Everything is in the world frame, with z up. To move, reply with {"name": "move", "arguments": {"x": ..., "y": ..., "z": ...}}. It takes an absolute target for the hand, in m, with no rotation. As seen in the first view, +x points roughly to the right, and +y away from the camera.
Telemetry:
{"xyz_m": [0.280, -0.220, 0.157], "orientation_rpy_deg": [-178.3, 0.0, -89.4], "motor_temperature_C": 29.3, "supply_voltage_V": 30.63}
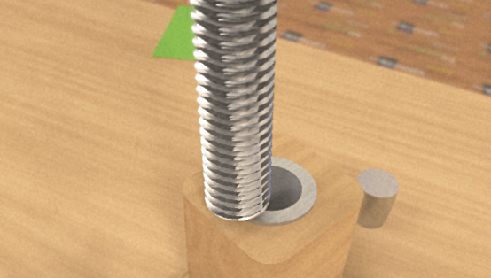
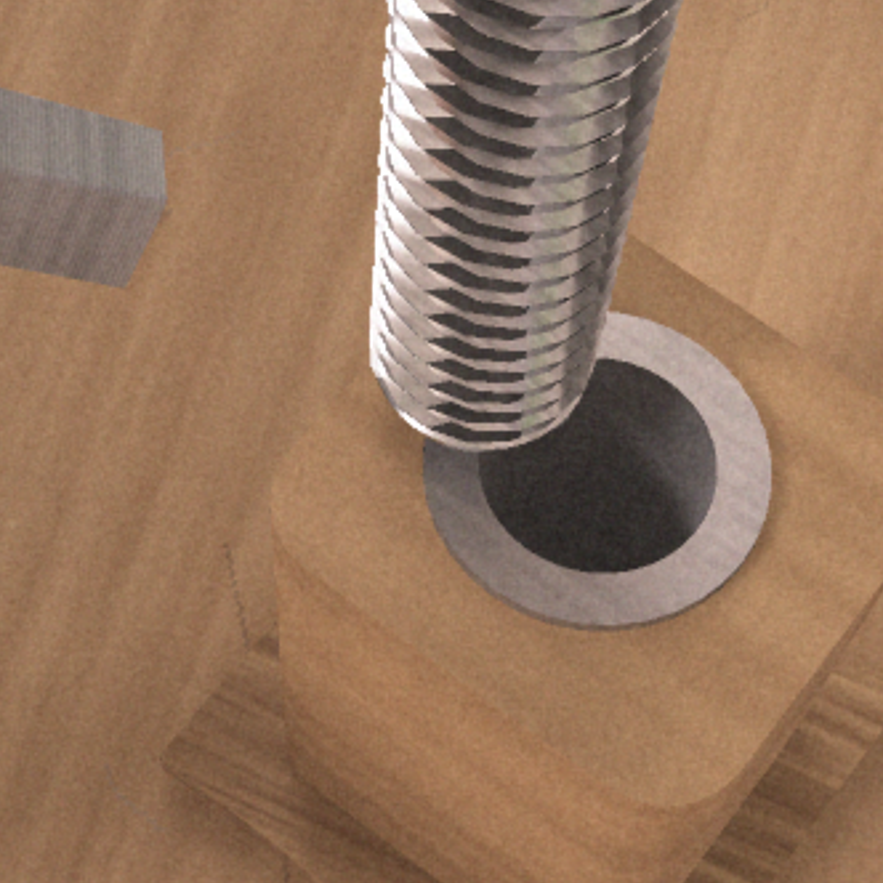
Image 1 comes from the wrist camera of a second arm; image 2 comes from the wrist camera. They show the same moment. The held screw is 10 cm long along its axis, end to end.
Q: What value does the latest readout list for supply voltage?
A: 30.63 V
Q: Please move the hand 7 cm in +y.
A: {"name": "move", "arguments": {"x": 0.280, "y": -0.150, "z": 0.157}}
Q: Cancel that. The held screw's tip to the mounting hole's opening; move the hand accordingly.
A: {"name": "move", "arguments": {"x": 0.288, "y": -0.209, "z": 0.154}}
